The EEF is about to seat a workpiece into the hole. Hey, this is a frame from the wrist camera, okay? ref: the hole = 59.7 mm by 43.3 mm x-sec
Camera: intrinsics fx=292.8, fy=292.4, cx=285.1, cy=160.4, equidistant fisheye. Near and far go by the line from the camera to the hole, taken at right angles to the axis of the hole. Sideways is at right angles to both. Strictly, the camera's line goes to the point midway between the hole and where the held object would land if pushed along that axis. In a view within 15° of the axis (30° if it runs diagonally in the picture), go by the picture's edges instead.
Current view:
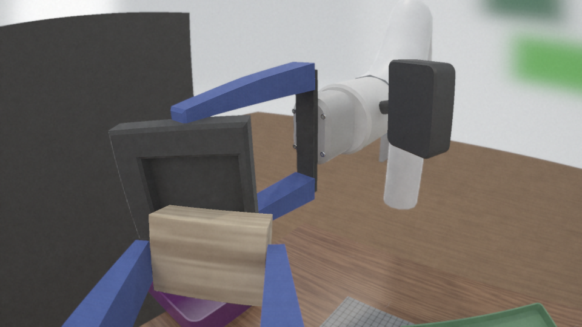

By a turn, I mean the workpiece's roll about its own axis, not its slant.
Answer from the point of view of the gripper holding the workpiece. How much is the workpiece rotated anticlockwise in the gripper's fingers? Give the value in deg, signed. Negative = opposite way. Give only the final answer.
-5
